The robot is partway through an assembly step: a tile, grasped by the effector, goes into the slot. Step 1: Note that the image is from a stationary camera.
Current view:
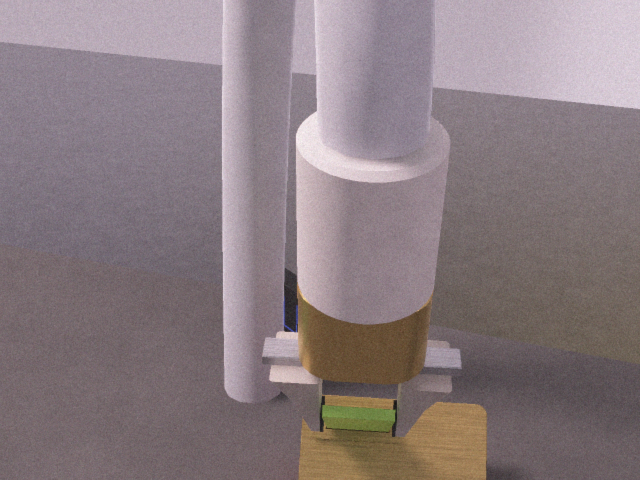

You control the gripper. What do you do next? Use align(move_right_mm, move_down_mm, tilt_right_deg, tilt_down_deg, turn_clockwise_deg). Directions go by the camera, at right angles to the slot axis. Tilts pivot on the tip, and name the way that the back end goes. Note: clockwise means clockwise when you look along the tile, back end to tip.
align(0.1, -0.5, 0, 0, 0)
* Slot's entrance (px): x=358, y=424
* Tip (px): x=358, y=424
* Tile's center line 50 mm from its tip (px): x=358, y=418
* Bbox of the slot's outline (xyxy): [325, 415, 390, 433]
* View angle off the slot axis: 4 degrees
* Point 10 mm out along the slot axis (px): x=358, y=423
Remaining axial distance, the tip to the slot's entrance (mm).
Can't tell exactly from nearly end-on: about 0 to 42 mm. A side view would settle it.
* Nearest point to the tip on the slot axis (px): x=358, y=423
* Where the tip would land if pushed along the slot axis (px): x=357, y=425
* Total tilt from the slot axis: 0 degrees
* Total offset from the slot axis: 0.6 mm
